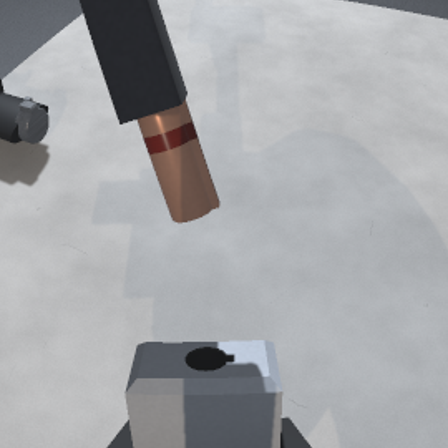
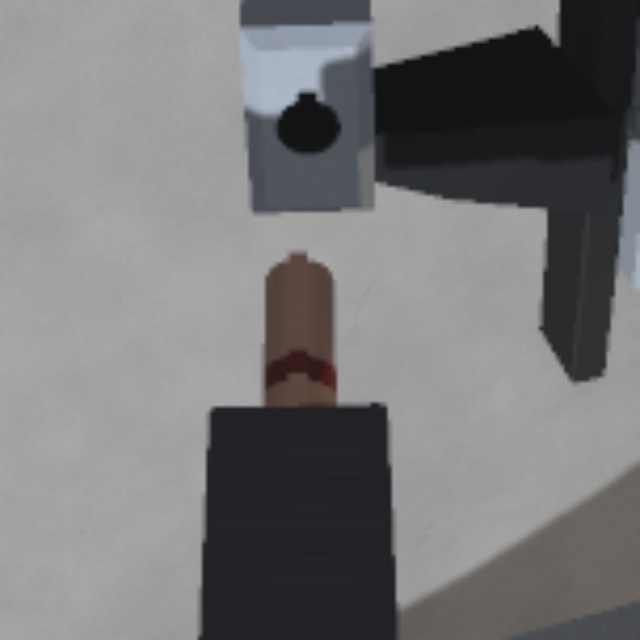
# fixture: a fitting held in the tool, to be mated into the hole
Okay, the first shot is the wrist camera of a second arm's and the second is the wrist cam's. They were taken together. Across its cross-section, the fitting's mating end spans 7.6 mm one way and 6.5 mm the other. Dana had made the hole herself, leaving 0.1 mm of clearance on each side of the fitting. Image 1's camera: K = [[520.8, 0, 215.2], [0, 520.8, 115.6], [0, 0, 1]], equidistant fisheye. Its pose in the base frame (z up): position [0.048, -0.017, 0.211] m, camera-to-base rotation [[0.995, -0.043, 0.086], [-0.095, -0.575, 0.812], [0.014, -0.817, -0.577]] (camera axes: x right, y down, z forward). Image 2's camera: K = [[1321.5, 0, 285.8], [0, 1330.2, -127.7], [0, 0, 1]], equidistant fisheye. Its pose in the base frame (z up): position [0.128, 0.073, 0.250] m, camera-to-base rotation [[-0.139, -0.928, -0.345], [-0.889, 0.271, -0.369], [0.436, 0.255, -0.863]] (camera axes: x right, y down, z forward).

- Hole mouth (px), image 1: (206, 358)
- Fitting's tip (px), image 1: (193, 213)
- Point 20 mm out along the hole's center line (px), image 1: (201, 251)
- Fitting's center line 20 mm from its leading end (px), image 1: (149, 86)
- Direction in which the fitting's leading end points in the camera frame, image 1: [0.31, 0.94, 0.13]
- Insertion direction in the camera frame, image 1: [0.03, 0.99, 0.15]
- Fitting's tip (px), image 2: (299, 278)
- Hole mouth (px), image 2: (308, 127)
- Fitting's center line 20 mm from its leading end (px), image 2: (299, 462)
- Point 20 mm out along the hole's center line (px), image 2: (309, 233)
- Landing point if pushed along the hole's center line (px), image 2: (299, 136)
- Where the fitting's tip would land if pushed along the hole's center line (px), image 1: (200, 355)
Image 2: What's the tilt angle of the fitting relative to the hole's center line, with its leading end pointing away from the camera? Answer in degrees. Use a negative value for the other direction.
-16
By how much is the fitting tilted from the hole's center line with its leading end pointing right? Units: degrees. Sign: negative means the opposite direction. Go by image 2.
0
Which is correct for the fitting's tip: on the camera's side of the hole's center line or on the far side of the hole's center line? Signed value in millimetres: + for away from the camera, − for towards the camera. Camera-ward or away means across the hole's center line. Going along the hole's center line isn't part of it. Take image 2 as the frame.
1.2
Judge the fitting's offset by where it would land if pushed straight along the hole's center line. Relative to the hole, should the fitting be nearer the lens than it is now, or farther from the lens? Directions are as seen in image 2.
Nearer
